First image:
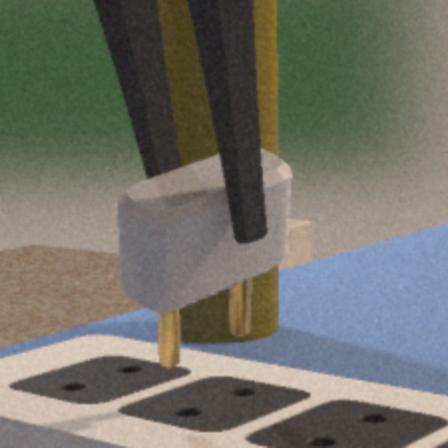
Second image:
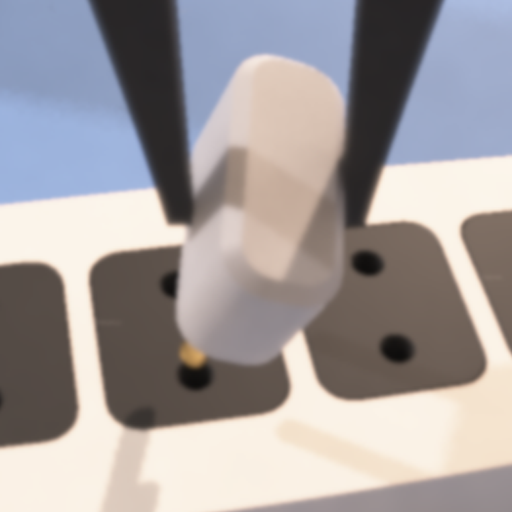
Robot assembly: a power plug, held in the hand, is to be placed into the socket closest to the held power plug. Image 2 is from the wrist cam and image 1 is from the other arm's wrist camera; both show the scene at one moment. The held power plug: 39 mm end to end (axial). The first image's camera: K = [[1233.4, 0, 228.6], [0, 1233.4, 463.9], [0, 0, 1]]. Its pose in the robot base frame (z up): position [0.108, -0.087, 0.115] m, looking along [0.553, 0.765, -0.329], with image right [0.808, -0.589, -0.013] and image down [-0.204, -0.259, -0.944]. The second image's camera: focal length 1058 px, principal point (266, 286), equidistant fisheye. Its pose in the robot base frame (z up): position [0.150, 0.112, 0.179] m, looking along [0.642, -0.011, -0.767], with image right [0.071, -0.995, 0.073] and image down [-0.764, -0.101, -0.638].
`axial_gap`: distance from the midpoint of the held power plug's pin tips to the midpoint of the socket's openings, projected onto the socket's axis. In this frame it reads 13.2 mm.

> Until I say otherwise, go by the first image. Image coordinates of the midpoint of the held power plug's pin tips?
(205, 346)
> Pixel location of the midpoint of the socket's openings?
(215, 401)
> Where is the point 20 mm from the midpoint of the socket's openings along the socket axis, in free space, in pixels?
(214, 310)
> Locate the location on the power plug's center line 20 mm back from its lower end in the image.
(205, 263)
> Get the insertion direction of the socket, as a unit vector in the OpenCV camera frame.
[0.01, 0.94, 0.33]
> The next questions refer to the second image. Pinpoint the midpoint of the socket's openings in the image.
(185, 328)
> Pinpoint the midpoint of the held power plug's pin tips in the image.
(197, 297)
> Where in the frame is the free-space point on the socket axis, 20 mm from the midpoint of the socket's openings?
(187, 247)
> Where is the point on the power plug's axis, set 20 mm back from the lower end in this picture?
(241, 236)
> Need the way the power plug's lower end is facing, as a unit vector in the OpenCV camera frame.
[-0.35, 0.43, 0.83]
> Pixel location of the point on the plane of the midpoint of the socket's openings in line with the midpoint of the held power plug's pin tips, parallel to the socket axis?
(196, 348)
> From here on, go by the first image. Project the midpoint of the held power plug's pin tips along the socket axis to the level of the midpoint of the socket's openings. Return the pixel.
(206, 407)
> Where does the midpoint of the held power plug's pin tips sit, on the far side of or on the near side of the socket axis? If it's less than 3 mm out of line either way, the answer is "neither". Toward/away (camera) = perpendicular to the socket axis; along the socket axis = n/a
Near side
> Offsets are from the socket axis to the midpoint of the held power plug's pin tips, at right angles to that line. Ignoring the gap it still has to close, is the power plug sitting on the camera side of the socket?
Yes
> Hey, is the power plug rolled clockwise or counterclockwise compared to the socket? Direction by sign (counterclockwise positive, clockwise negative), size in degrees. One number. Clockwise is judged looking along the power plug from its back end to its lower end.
-12
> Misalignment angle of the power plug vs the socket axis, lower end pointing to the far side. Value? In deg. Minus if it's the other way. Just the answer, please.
20
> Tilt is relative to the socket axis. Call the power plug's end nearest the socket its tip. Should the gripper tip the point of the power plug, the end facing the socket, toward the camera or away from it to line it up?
Toward the camera
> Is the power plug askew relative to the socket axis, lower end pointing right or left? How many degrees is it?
1 degree left
